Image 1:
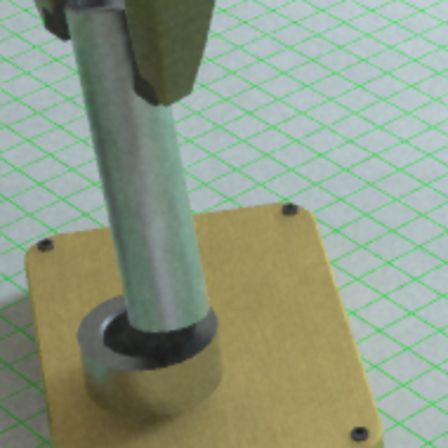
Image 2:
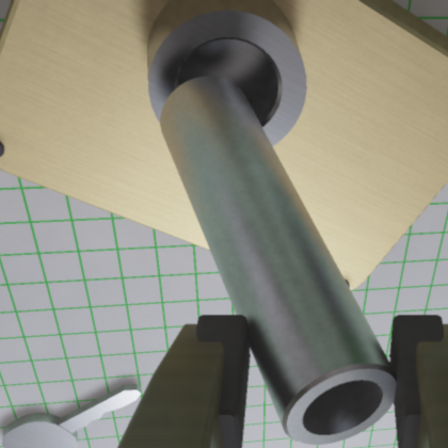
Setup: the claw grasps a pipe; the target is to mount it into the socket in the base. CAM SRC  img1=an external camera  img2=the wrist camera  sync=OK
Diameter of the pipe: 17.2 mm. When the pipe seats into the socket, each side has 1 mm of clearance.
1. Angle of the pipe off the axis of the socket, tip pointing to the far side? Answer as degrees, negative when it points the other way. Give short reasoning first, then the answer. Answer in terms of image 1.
Tip at [169, 313]
50 mm back along its center line: [126, 94]
If it were straight, that would be at [143, 111]
The difference has a component of 23.8 px to the far side
At about 2.5 px/mm, that's 23.8 / 2.5 = 9.5 mm
Its back end leans asin(9.5 / 50) = 11° that way, so its tip points to the near side
=> -11
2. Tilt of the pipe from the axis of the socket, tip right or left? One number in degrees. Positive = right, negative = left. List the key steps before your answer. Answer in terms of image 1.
Tip at [169, 313]
50 mm back along its center line: [126, 94]
If it were straight, that would be at [143, 111]
The difference has a component of 15.4 px left
At about 5.0 px/mm, that's 15.4 / 5.0 = 3.1 mm
Its back end leans asin(3.1 / 50) = 4° that way, so its tip points right
=> 4
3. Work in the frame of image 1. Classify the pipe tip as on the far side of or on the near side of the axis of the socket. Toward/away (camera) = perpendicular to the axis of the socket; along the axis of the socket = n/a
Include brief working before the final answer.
Image 1: tip at [169, 313], socket at [147, 329]
Image 2: tip at [205, 119], socket at [229, 90]
Let g be the gap along the axis, d the offset away from image 1's camera, and s the offset to the right in image 1
s ≈ 5.0 mm
In image 1 it looks 2.6 mm out along the axis: 0.82 g + 0.58 d = 2.6
In image 2 it looks -5.2 mm across the axis (right is positive): 0.76 d - 0.65 s = -5.2
Solving: g = 5.0 mm, d = -2.6 mm
=> near side
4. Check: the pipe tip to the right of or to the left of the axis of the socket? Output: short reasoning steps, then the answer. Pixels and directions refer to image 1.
Tip at [169, 313], socket at [147, 329]
Gap along the axis ≈ 5.1 mm
Pushed straight in, it lands at [172, 333]
Its miss has a component of 23.6 px right
Scale that way ≈ 4.73 px/mm
Offset = 23.6 / 4.73 = 5.0 mm
=> right
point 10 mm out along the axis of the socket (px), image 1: [142, 290]
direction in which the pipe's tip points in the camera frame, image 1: [0.10, 0.89, 0.44]
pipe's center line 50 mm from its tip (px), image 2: [293, 303]
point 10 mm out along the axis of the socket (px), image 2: [233, 118]
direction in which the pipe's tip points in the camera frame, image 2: [-0.35, -0.75, 0.56]
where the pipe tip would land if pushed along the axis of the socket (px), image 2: [203, 105]
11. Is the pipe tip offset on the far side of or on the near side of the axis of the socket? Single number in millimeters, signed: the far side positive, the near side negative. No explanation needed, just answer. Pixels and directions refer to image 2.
2.3
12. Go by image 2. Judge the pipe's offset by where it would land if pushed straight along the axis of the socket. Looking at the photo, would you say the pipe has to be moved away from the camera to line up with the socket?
No
